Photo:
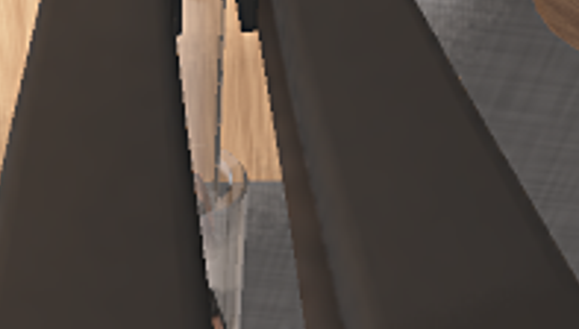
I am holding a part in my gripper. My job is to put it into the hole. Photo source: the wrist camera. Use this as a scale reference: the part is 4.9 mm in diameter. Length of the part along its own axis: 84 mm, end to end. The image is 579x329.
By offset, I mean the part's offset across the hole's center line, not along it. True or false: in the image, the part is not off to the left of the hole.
False
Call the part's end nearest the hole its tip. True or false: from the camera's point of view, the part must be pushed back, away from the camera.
True
